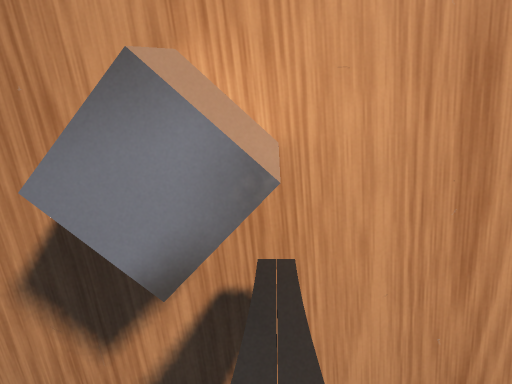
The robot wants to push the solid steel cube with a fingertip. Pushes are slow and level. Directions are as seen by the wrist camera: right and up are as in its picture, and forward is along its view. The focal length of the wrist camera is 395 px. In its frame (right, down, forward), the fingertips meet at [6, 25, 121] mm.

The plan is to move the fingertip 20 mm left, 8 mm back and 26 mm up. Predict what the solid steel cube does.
It slides along with almost no turn.

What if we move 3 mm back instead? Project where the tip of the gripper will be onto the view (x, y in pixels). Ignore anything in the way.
[276, 276]

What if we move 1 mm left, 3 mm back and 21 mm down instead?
[273, 345]

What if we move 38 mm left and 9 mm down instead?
[152, 304]

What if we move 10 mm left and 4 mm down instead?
[242, 287]
